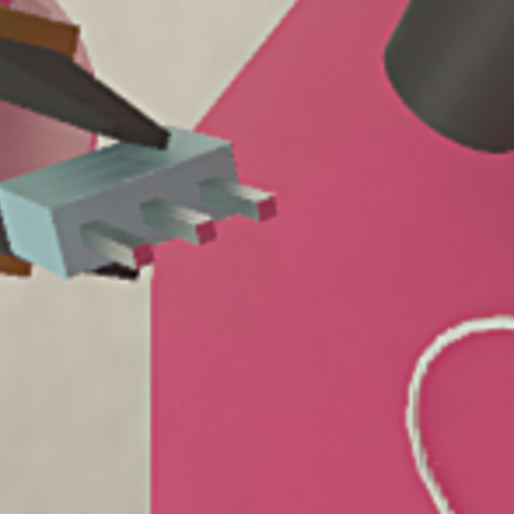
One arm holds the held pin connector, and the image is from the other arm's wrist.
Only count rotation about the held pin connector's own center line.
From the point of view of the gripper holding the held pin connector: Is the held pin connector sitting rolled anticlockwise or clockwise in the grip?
clockwise
